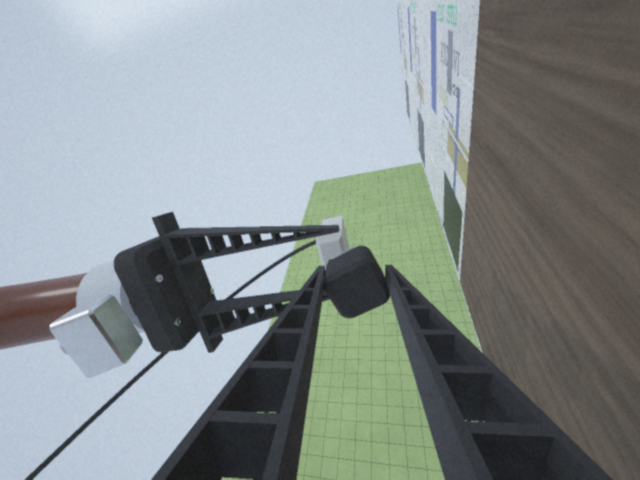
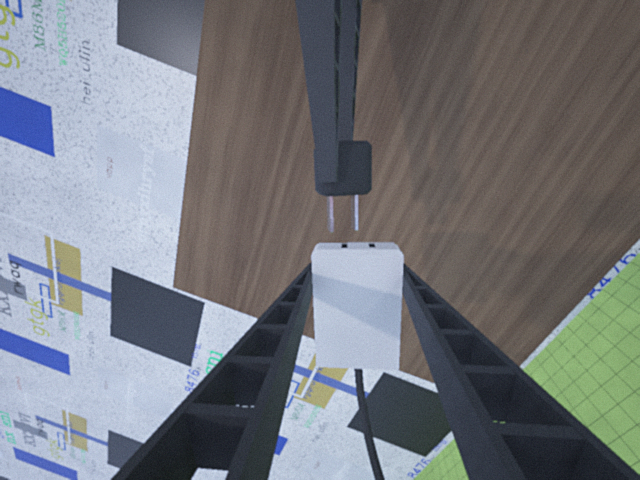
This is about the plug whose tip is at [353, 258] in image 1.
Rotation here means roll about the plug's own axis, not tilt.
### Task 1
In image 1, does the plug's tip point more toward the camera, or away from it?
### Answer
Away
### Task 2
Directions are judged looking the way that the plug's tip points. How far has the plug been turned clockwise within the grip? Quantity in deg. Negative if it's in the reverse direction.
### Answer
-28
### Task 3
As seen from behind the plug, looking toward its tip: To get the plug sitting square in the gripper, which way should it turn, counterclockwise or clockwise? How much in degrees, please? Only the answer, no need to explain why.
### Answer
Clockwise, 28°
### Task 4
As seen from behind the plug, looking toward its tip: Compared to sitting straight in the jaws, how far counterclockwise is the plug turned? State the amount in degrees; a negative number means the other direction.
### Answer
28
